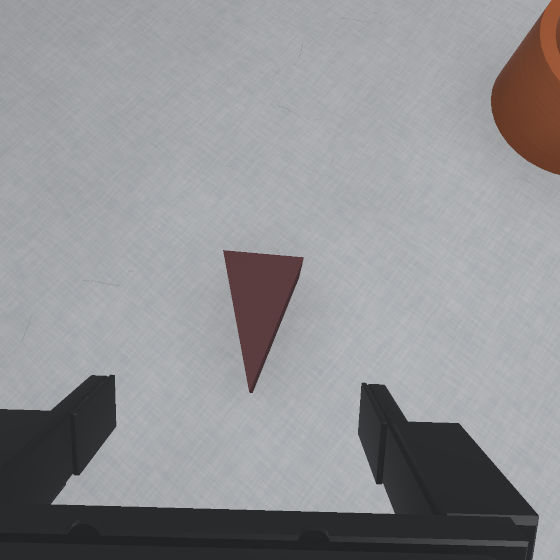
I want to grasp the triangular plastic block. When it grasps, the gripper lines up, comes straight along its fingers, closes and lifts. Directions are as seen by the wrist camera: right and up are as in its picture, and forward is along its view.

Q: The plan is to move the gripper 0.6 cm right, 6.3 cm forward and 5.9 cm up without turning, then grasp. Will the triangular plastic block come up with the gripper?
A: No.
